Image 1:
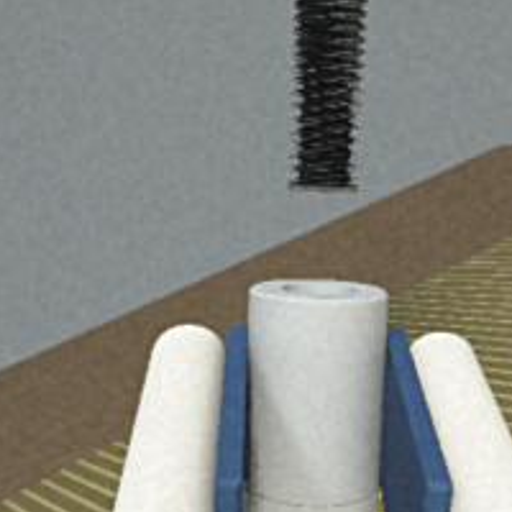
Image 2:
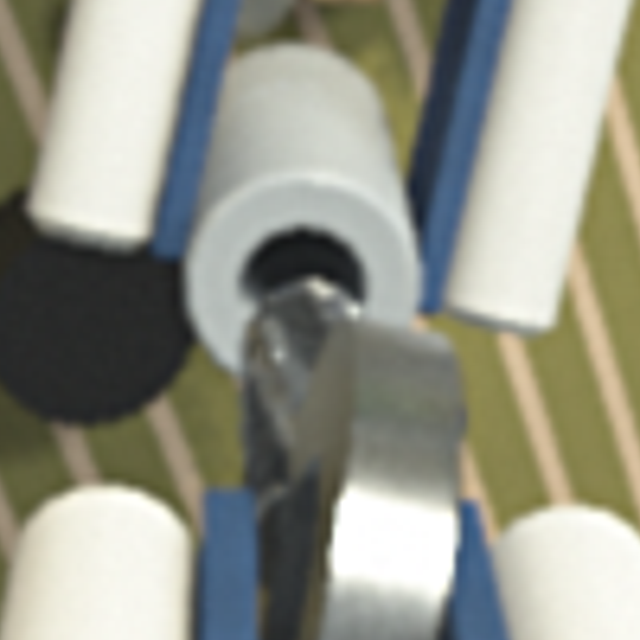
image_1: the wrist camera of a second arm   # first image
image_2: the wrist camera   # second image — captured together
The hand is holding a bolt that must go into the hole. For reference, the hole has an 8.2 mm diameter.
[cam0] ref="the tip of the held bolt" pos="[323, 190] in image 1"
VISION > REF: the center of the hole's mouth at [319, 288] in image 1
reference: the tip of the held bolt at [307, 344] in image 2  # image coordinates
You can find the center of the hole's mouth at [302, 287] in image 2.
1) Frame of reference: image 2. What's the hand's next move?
It's lined up and straight, so slide it straight in.
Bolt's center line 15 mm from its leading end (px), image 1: [328, 45]
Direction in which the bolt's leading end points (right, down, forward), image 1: [-0.04, 0.99, 0.14]
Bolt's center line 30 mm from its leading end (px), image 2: [325, 558]
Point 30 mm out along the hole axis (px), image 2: [318, 473]
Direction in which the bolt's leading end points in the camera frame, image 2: [-0.06, -0.36, 0.93]
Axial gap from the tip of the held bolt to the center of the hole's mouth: 10.5 mm
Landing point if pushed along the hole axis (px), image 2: [302, 287]
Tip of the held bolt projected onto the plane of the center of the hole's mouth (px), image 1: [319, 288]
